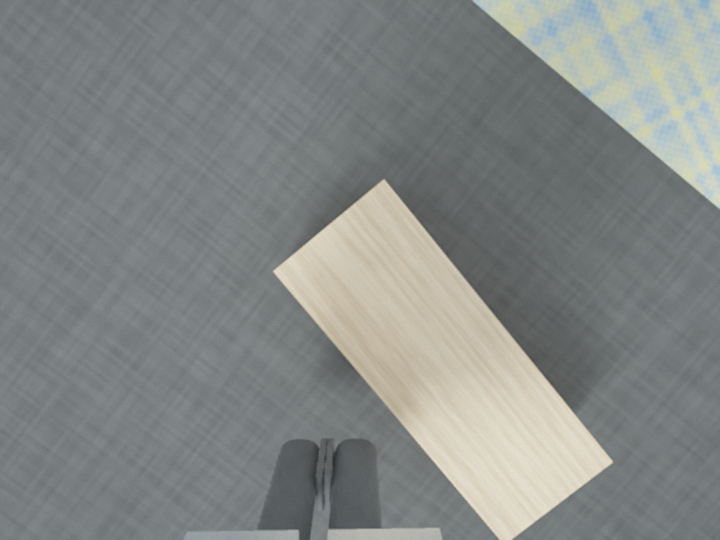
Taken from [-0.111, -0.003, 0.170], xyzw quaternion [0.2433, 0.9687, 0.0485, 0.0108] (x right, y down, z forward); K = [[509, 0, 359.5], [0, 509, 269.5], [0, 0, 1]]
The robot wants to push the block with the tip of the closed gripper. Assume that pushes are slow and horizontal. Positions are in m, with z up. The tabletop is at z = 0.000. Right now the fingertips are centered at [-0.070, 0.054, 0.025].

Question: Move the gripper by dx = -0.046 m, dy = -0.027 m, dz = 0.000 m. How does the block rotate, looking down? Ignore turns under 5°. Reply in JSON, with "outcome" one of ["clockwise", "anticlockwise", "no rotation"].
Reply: {"outcome": "clockwise"}
